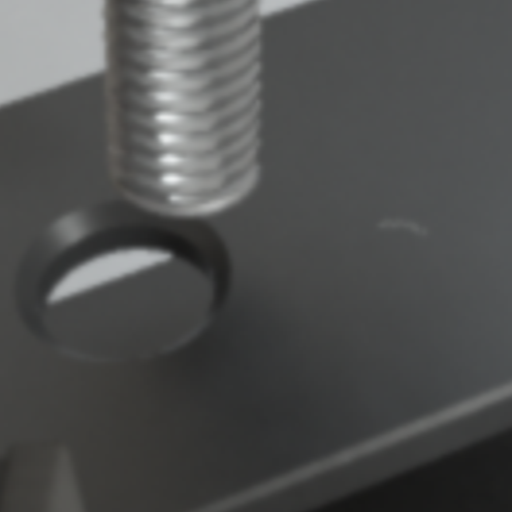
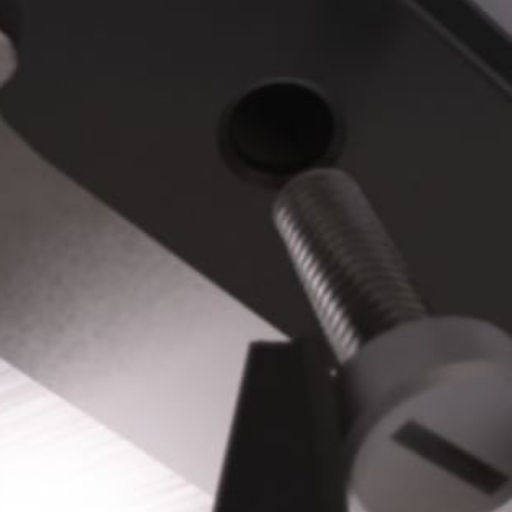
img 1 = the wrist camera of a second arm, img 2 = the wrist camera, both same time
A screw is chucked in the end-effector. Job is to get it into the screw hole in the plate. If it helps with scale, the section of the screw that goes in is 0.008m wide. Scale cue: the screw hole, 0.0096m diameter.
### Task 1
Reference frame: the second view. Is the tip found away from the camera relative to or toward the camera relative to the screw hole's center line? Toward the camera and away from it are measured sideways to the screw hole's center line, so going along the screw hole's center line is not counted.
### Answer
away
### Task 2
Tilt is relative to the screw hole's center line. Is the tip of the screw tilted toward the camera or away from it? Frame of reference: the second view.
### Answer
toward
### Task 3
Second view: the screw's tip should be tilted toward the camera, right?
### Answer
no
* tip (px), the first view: (183, 174)
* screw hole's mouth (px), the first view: (123, 278)
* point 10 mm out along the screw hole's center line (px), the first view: (98, 153)
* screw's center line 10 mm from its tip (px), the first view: (182, 14)
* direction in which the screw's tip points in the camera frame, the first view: [-0.10, 0.78, 0.62]
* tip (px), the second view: (315, 205)
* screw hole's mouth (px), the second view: (281, 135)
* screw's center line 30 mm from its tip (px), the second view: (441, 440)
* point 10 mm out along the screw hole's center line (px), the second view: (287, 194)
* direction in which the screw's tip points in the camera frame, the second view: [-0.16, -0.55, 0.82]
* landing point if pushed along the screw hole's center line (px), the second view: (310, 164)
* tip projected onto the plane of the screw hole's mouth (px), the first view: (197, 258)
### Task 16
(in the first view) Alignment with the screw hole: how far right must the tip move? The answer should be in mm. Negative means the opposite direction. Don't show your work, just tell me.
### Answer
-4.1
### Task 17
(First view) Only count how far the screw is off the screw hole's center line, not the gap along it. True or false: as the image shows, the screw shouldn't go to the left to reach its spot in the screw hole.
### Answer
False
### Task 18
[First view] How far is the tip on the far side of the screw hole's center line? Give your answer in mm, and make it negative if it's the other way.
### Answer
+0.5
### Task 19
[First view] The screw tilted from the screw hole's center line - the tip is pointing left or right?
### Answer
left
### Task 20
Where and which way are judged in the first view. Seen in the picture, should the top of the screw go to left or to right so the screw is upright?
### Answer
left
